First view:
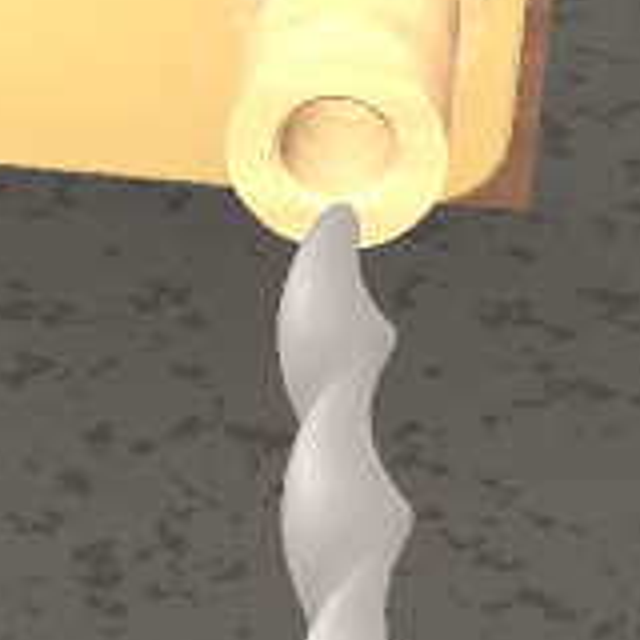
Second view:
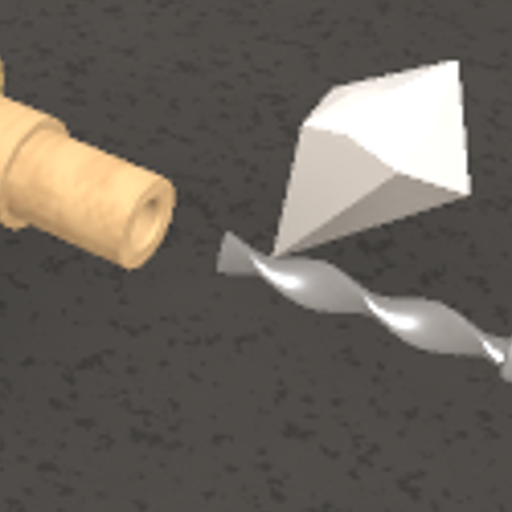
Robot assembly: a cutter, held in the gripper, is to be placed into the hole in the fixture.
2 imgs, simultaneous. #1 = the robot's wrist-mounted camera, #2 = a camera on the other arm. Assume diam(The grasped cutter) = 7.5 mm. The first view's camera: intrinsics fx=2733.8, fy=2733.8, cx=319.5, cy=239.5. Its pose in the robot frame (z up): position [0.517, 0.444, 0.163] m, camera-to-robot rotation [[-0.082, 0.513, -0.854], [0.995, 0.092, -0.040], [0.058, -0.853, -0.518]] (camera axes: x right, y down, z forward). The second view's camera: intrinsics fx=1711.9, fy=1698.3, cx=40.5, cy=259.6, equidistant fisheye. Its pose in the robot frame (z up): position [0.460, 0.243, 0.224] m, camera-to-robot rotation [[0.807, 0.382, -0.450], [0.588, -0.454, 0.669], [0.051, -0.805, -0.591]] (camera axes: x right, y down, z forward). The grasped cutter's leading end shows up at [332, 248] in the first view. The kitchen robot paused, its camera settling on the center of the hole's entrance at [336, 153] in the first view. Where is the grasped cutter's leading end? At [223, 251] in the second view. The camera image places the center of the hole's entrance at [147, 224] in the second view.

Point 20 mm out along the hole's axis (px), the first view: [312, 305]
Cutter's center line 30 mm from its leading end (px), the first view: [348, 522]
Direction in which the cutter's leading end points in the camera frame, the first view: [-0.03, -0.51, 0.86]
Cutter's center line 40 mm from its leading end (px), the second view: [462, 337]
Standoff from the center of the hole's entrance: 13.7 mm
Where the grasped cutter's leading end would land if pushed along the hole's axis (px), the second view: [150, 219]
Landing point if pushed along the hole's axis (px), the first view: [347, 148]
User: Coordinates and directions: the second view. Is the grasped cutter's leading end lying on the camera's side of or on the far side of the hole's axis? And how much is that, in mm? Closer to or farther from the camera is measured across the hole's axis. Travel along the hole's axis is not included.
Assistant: Far side, 0.3 mm
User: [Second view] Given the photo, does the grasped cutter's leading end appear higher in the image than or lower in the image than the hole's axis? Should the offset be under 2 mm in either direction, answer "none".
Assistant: none
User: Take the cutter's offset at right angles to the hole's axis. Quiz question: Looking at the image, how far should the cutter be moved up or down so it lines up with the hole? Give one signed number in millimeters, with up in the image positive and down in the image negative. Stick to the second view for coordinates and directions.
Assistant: -0.9 mm
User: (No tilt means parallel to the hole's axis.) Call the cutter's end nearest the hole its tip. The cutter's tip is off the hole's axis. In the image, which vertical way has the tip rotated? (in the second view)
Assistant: Down
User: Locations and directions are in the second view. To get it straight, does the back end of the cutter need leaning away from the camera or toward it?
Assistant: Toward the camera
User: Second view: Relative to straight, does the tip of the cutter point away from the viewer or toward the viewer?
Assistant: toward
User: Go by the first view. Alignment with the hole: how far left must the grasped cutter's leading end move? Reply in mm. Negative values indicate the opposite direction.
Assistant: 0.7
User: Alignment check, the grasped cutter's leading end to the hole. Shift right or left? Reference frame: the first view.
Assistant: Left
